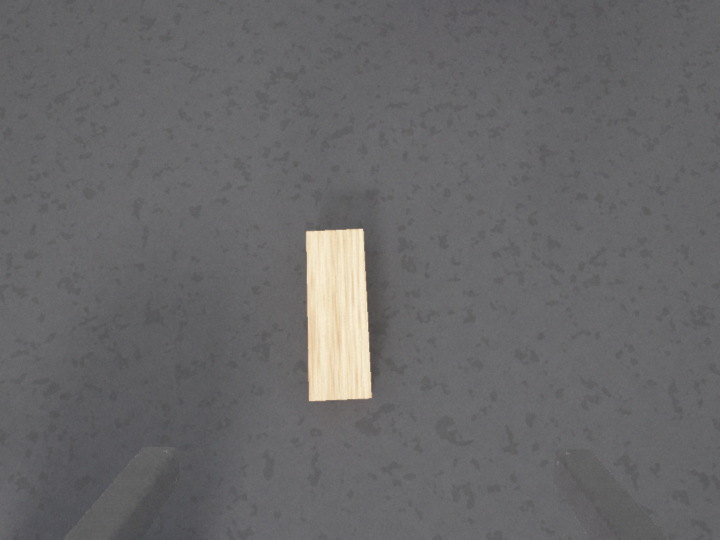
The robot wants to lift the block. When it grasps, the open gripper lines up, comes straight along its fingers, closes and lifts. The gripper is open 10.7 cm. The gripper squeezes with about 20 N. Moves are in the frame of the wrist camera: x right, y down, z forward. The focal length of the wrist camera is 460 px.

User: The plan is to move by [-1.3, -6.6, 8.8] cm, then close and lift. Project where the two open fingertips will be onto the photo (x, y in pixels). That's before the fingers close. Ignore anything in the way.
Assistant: [224, 249] and [448, 249]

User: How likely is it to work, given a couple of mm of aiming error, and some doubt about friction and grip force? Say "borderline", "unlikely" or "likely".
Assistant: likely
